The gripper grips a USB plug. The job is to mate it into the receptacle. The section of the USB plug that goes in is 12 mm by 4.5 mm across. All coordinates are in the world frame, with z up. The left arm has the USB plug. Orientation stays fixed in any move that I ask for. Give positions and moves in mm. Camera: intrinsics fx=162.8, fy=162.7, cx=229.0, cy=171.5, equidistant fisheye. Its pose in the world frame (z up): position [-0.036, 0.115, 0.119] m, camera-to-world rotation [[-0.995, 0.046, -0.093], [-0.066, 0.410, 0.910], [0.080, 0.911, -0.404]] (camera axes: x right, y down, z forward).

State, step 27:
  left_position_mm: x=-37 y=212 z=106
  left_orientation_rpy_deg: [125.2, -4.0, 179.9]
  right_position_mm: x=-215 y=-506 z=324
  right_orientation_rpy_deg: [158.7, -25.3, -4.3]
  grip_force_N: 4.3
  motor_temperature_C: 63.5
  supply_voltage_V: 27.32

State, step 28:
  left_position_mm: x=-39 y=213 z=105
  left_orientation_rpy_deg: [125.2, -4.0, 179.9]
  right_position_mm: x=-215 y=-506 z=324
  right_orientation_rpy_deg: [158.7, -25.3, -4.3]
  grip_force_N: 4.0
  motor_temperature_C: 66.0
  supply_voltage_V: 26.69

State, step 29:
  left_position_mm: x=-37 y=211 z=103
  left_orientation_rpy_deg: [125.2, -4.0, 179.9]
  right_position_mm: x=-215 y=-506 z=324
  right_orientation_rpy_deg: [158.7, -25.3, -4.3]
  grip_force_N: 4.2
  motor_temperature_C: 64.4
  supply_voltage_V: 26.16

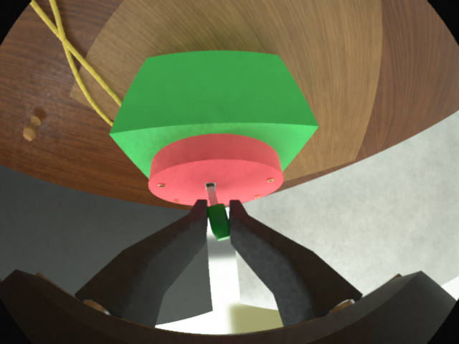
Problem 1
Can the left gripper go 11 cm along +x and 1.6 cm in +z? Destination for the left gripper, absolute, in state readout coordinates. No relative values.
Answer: x=73 y=211 z=119
